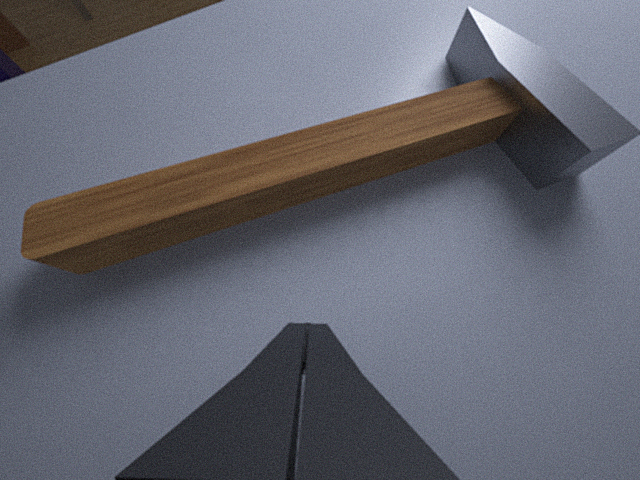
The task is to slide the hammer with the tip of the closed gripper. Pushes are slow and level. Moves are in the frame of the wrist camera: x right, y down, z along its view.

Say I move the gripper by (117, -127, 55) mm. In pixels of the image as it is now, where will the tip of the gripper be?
(498, 95)

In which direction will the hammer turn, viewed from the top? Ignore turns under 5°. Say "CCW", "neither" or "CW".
CW

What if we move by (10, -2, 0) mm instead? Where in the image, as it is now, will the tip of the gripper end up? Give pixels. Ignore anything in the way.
(333, 323)

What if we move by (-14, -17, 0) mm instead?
(274, 287)
